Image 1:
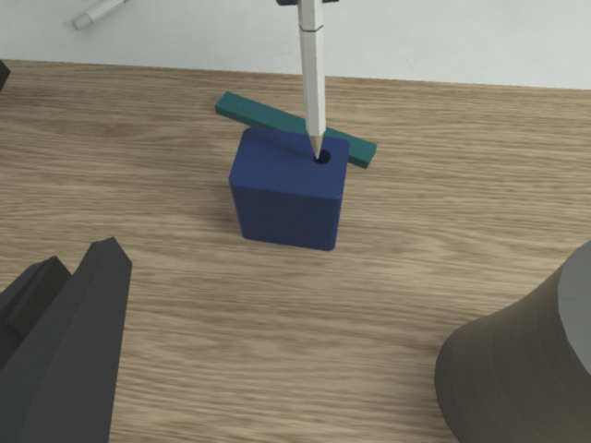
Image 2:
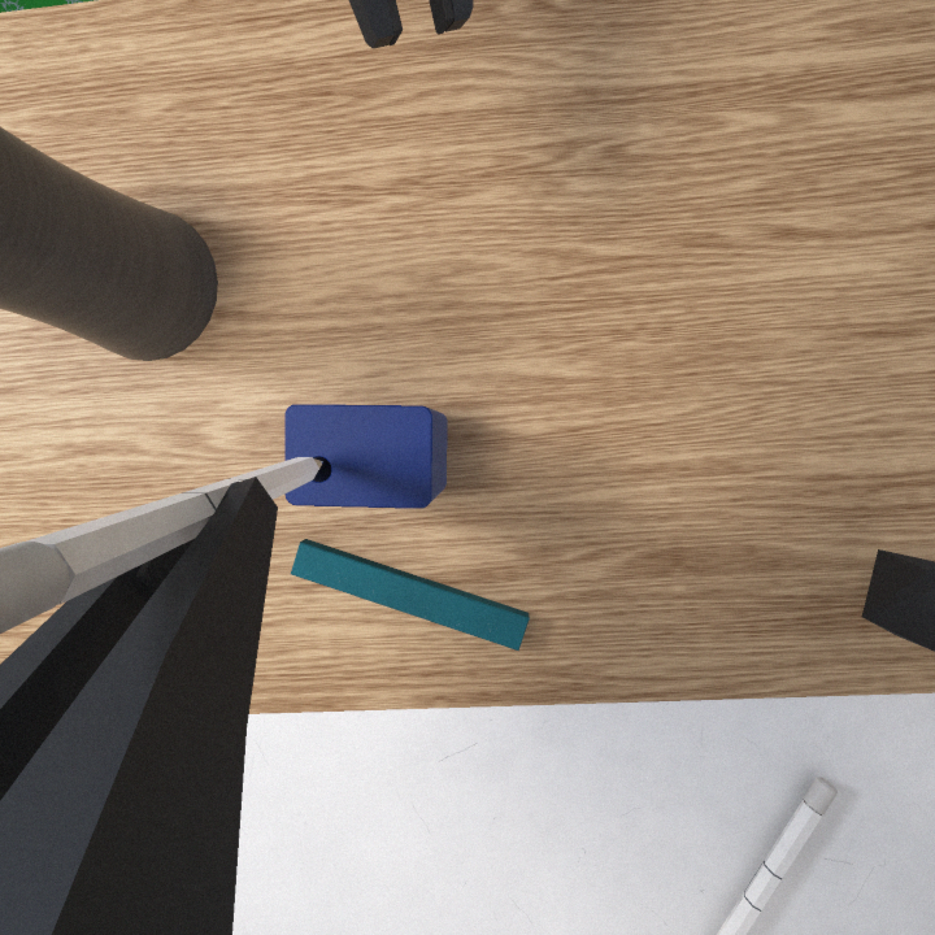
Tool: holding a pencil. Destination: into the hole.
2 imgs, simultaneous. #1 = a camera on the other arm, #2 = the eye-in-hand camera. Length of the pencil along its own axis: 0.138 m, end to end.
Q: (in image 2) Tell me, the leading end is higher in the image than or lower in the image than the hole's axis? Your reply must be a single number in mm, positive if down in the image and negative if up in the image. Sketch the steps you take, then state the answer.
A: Leading end at (321, 462), hole at (318, 469)
Gap along the axis ≈ 1.8 mm
Pushed straight in, it lands at (323, 461)
Its miss has a component of 6.7 px up in the image
Scale that way ≈ 2.63 px/mm
Offset = 6.7 / 2.63 = 2.5 mm
=> -2.5
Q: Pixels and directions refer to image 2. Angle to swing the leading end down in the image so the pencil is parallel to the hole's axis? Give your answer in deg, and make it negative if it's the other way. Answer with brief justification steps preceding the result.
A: Leading end at (321, 462)
50 mm back along its center line: (270, 482)
If it were straight, that would be at (256, 472)
The difference has a component of 12.5 px down in the image
At about 3.64 px/mm, that's 12.5 / 3.64 = 3.4 mm
Its rear end leans asin(3.4 / 50) = 4° that way, so its leading end points up in the image
=> +4
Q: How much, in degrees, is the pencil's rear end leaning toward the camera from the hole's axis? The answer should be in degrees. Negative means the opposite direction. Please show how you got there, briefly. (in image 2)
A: Leading end at (321, 462)
50 mm back along its center line: (270, 482)
If it were straight, that would be at (256, 472)
The difference has a component of 10.9 px toward the camera
At about 3.53 px/mm, that's 10.9 / 3.53 = 3.1 mm
Its rear end leans asin(3.1 / 50) = 4° that way, so its leading end points away from the camera
=> +4
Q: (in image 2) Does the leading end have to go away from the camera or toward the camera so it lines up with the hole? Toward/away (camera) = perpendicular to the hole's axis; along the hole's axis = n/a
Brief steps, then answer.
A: Image 2: leading end at (321, 462), hole at (318, 469)
Image 1: leading end at (317, 157), hole at (321, 156)
Let g be the gap along the axis, d the offset away from image 2's camera, and s the offset downward in image 2
s ≈ -2.5 mm
In image 2 it looks -1.6 mm out along the axis: 0.35 g + 0.94 d + 0.02 s = -1.6
In image 1 it looks -1.0 mm out along the axis: 0.64 g + 0.08 d + 0.76 s = -1.0
Solving: g = 1.7 mm, d = -2.3 mm
=> away
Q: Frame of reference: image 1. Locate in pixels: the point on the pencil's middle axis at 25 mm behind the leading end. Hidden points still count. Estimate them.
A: (315, 119)
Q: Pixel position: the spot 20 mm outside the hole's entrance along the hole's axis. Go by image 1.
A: (323, 128)
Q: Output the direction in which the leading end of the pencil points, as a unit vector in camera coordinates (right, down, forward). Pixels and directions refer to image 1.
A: [0.07, 0.57, 0.82]
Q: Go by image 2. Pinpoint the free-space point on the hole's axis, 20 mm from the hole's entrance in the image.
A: (297, 473)
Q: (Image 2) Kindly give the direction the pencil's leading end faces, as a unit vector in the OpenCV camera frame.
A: [-0.01, -0.10, 0.99]
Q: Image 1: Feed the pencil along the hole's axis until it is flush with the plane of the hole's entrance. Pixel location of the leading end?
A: (317, 160)
